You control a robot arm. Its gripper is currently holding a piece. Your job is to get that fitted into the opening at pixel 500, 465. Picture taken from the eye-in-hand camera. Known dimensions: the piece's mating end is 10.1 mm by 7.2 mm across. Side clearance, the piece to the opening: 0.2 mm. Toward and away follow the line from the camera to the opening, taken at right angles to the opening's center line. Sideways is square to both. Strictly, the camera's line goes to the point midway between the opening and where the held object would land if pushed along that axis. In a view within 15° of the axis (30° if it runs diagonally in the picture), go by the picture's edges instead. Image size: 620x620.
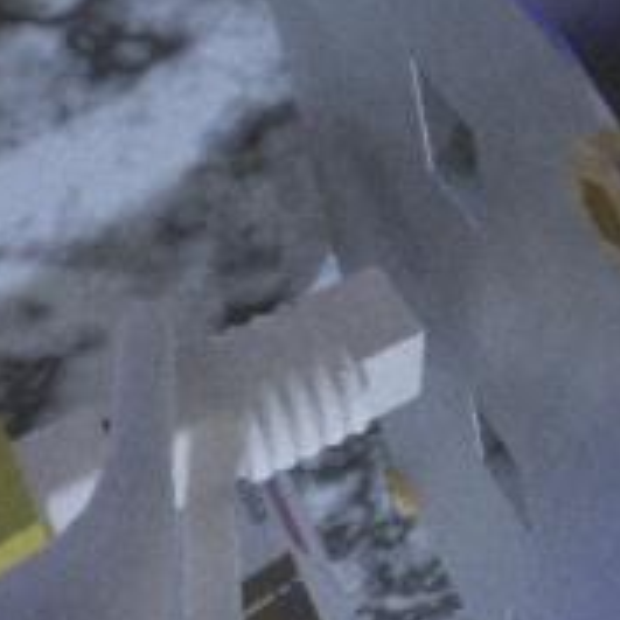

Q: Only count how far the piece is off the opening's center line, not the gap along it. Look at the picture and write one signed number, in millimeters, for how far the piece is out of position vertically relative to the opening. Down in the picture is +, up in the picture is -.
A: -12.9 mm
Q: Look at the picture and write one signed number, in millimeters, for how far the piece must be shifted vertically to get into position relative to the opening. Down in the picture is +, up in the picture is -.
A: +12.9 mm
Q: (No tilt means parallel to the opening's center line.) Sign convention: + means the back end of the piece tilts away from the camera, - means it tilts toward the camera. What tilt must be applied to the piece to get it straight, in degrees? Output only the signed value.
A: +7.5
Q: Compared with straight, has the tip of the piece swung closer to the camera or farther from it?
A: farther
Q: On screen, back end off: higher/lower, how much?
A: Lower, 1.6°
